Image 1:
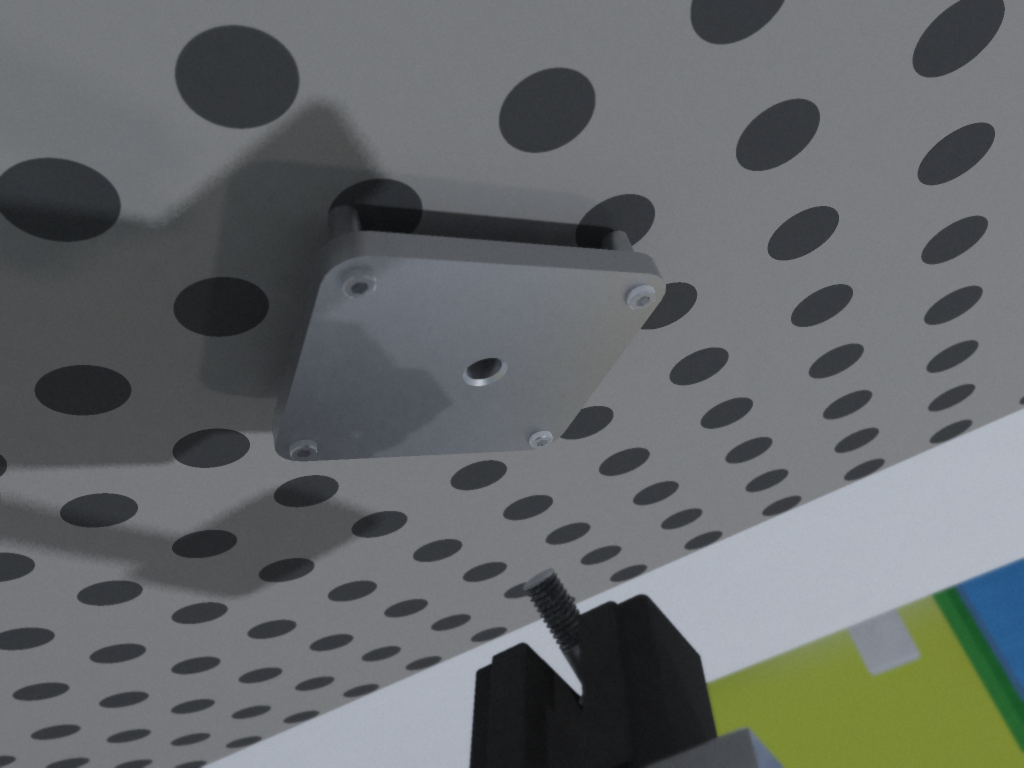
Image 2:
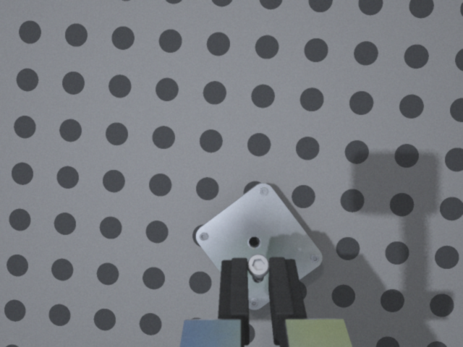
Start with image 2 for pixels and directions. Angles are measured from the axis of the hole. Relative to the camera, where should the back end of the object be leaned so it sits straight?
Away from the camera
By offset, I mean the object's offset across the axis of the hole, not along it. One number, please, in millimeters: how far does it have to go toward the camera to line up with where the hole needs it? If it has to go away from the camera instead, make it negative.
+5.2 mm
